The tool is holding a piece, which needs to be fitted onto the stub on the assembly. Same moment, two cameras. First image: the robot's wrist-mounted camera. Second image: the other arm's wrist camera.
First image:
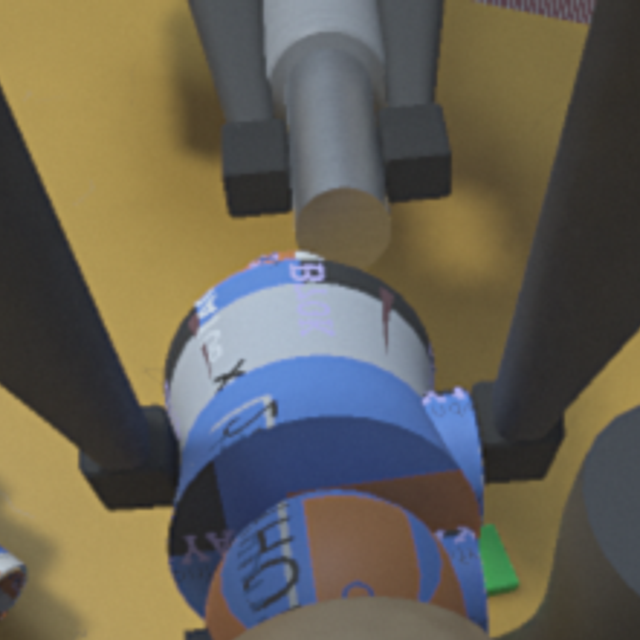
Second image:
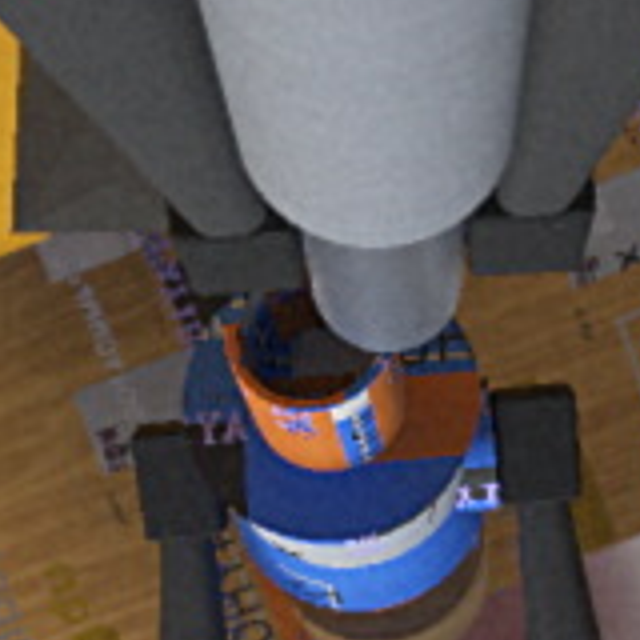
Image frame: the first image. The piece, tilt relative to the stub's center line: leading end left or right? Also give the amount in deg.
Left, 3°
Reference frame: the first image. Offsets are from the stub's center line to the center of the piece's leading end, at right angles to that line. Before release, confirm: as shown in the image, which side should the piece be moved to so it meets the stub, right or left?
Right
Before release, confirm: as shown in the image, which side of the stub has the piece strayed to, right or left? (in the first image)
Left
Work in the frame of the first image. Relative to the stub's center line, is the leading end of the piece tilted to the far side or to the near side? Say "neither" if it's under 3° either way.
Far side
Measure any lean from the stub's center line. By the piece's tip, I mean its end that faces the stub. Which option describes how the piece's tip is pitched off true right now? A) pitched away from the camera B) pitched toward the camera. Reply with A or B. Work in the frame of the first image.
A
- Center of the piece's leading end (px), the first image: x=289, y=310
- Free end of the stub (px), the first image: x=343, y=231
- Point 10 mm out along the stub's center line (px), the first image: x=347, y=270
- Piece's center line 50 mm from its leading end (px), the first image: x=321, y=521
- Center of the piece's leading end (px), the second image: x=308, y=332
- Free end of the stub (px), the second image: x=387, y=279
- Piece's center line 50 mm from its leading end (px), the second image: x=355, y=474
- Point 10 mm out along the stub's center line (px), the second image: x=389, y=308
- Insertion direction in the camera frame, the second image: [0.01, -0.11, -0.99]
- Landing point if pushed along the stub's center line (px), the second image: x=296, y=282
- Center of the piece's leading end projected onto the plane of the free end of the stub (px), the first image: x=284, y=239
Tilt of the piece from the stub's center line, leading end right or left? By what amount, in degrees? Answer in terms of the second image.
Left, 3°
